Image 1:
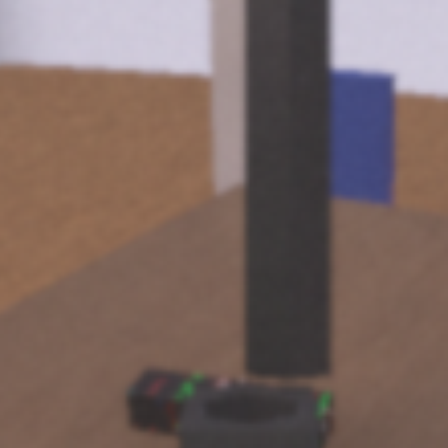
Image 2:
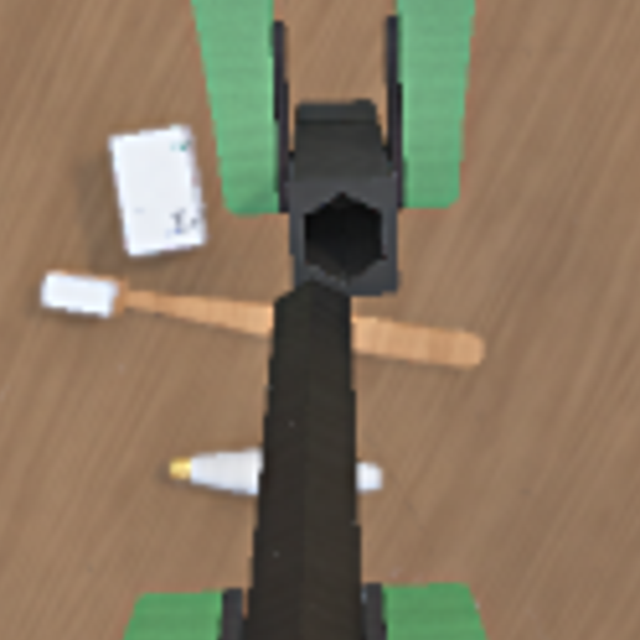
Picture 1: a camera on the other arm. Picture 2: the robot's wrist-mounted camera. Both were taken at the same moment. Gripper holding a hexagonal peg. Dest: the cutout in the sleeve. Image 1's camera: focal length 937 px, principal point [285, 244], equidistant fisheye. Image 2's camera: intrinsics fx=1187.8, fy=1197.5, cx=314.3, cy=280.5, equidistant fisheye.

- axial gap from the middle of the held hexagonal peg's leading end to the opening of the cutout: 0.7 mm
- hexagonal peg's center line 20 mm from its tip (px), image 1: [288, 188]
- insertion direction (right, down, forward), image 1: [0.01, 0.99, 0.13]
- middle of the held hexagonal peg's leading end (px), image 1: [288, 372]
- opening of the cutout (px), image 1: [249, 406]
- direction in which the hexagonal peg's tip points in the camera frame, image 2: [0.01, -0.42, 0.91]
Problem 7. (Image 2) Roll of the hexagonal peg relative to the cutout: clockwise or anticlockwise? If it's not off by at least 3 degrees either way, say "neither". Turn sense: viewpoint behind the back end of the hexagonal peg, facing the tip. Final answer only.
neither
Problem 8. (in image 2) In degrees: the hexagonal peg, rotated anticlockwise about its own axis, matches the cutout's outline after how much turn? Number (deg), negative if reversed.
0
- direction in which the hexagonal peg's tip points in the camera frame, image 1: [0.00, 1.00, 0.02]
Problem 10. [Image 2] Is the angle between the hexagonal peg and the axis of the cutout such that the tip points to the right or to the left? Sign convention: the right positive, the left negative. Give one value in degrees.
1
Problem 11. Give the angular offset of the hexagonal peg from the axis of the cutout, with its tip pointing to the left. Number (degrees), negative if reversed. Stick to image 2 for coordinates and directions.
-1
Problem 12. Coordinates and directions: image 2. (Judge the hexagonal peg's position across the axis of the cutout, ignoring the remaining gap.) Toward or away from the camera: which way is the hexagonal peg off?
Away from the camera
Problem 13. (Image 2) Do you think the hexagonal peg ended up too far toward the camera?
No
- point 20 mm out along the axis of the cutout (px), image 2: [348, 293]
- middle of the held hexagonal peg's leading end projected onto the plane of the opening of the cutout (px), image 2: [313, 315]
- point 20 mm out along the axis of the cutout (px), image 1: [245, 204]
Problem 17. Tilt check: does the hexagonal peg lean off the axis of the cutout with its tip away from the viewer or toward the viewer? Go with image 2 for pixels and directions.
toward
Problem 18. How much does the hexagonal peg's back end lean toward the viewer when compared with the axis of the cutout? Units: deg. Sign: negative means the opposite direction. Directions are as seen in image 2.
-6
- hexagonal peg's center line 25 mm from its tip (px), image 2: [311, 428]
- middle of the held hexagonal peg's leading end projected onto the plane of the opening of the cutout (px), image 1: [288, 379]
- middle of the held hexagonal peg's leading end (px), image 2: [313, 318]
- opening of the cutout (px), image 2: [343, 238]
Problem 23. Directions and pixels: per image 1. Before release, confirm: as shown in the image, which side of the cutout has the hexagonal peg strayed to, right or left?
Right
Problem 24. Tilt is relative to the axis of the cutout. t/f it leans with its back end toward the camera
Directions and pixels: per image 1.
false
